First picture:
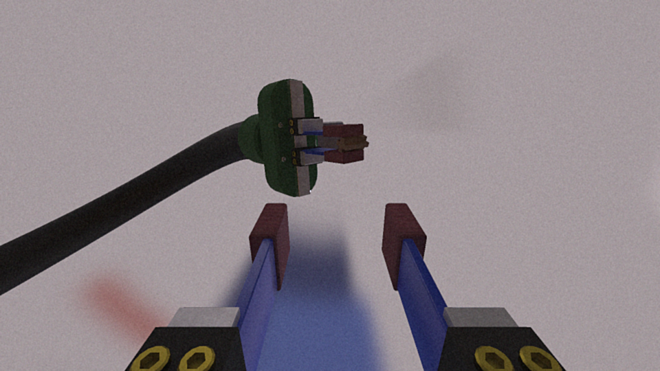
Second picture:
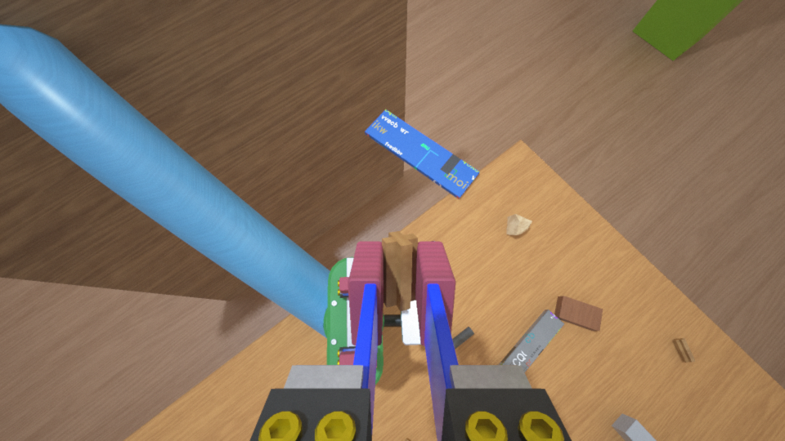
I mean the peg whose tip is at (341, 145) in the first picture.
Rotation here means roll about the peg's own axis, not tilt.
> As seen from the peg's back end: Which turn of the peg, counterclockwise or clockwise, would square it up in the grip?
clockwise
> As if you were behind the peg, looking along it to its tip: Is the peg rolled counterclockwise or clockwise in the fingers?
counterclockwise
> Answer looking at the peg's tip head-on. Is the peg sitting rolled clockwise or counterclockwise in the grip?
clockwise
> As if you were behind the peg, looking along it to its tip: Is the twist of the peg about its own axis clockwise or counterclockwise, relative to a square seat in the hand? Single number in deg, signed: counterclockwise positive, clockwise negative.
21
